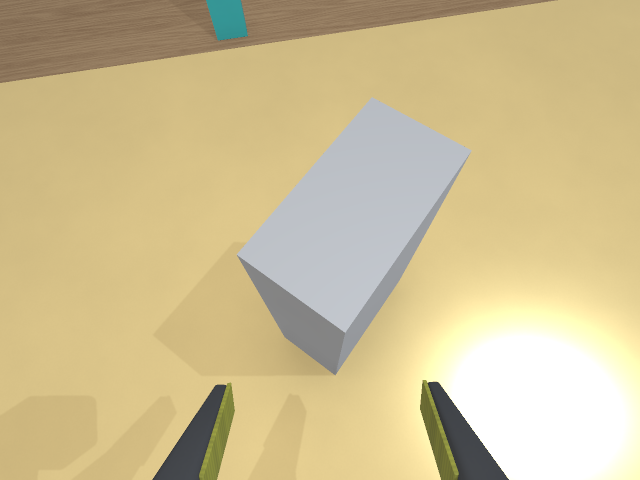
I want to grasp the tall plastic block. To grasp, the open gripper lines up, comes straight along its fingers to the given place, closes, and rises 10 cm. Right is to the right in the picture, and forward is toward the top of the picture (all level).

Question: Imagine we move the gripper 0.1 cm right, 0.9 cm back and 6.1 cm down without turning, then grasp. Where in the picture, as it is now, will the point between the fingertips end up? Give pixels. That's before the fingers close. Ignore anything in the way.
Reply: [329, 421]

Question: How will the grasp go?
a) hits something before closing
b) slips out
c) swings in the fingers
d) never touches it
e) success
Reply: d

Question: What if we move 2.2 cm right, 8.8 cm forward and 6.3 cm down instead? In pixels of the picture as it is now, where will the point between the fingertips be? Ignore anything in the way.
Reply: [366, 221]

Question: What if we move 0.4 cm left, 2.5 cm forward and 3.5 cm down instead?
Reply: [317, 332]
